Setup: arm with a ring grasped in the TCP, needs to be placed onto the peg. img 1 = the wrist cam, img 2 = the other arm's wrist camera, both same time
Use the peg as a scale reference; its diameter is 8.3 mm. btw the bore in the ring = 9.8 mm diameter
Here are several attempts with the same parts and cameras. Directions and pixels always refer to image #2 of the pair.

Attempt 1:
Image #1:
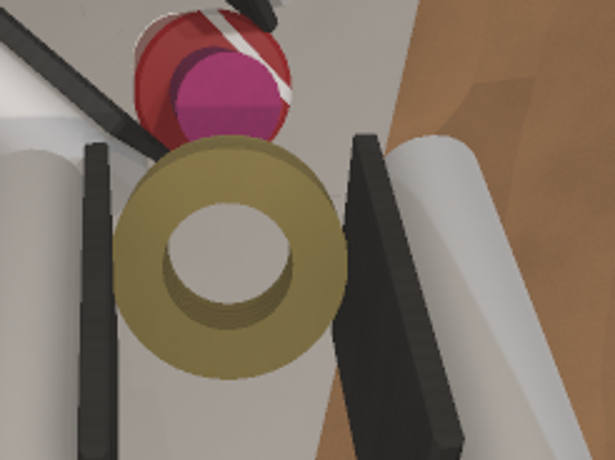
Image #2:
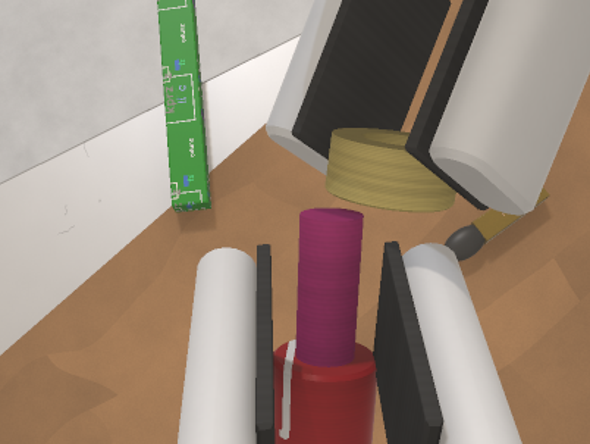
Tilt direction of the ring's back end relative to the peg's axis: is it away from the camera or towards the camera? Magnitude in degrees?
Towards, 2°

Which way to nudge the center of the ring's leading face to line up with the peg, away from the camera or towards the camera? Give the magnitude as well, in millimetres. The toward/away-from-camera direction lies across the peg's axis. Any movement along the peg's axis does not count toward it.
Towards, 8 mm

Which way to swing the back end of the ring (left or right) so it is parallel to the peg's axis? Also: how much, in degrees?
Left, 5°

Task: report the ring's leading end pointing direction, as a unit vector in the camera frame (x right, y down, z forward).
[-0.10, 0.90, 0.43]

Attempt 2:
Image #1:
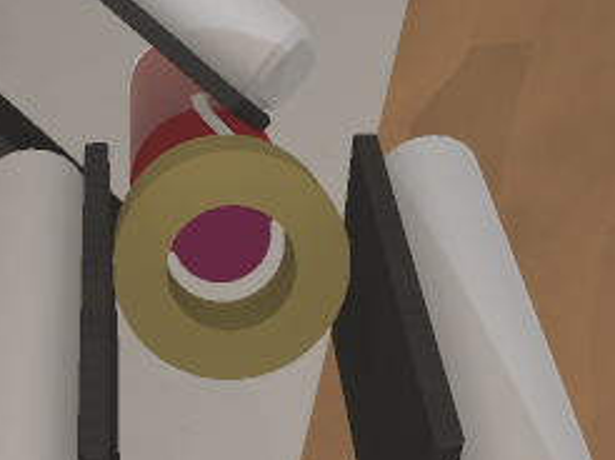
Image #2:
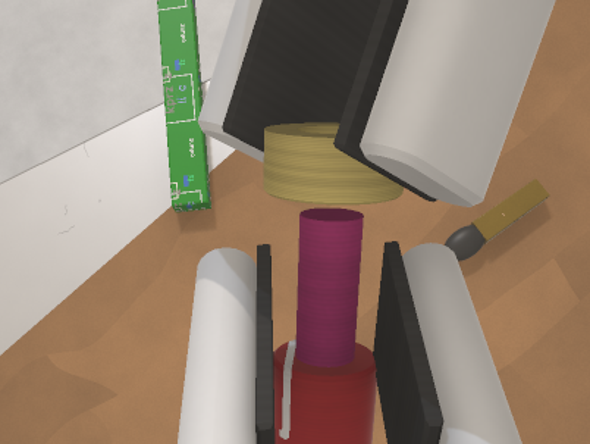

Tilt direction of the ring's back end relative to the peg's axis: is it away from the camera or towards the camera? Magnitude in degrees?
0°

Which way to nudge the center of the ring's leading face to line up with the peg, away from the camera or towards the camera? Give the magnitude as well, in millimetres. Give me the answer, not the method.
0 mm

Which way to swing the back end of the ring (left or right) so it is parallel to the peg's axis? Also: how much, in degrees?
0°

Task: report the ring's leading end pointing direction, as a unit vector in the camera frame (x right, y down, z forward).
[-0.01, 0.92, 0.39]

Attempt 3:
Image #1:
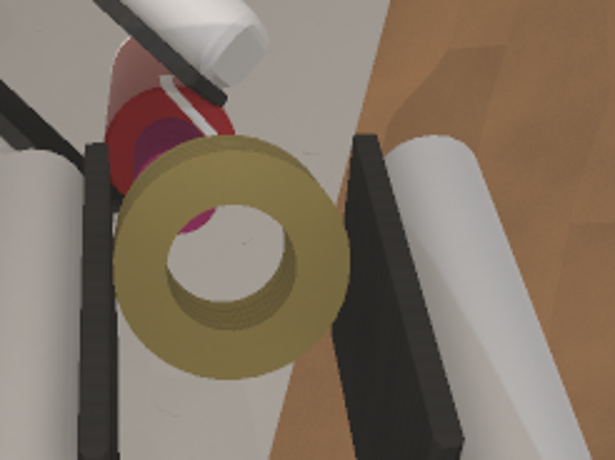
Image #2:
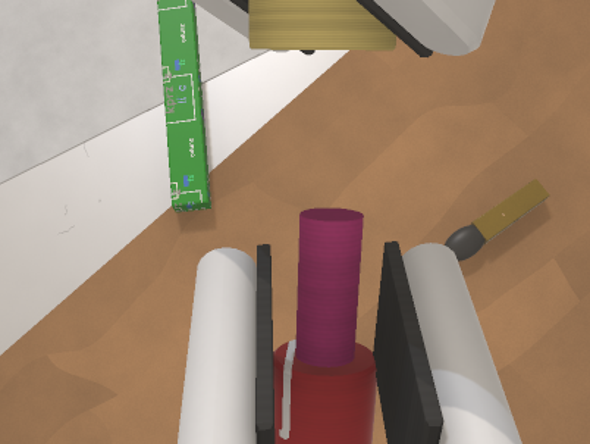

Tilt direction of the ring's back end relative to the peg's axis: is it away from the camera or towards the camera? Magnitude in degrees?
0°

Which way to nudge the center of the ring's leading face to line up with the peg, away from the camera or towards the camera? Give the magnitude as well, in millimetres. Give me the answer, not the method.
Towards, 2 mm

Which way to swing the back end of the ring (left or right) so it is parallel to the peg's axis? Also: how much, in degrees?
0°

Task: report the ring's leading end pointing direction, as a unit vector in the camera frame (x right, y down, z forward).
[-0.01, 0.92, 0.39]

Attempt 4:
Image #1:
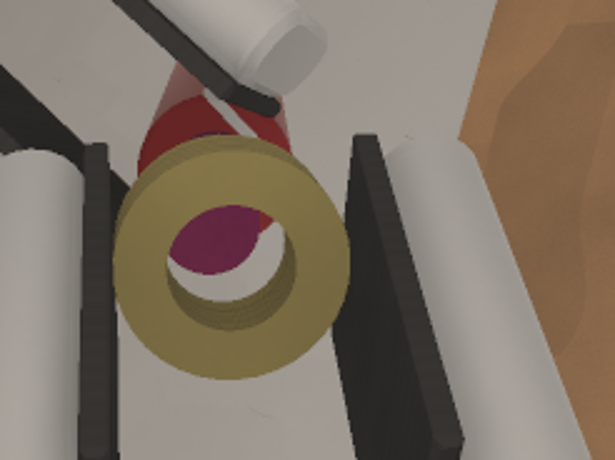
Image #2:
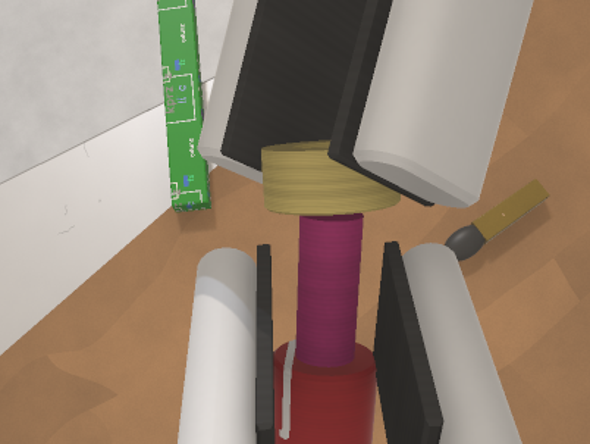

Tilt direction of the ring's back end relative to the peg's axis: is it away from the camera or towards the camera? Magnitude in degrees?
Away, 3°

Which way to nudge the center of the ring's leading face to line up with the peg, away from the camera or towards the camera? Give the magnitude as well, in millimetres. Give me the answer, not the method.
Towards, 2 mm

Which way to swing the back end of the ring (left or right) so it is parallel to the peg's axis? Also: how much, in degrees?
Right, 4°

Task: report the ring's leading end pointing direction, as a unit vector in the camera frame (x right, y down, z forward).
[0.06, 0.94, 0.34]

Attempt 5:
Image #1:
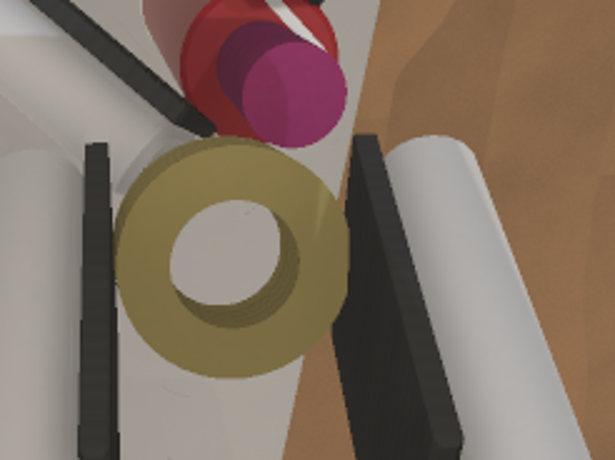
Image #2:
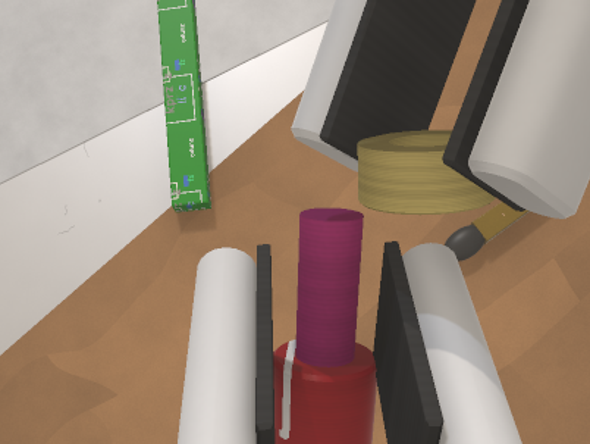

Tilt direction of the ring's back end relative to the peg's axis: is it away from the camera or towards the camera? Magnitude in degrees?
Towards, 2°

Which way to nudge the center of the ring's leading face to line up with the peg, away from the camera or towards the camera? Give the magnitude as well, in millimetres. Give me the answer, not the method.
Towards, 5 mm

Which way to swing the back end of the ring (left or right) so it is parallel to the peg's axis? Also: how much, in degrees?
Right, 4°

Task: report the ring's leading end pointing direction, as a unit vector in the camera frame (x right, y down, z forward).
[0.07, 0.91, 0.41]
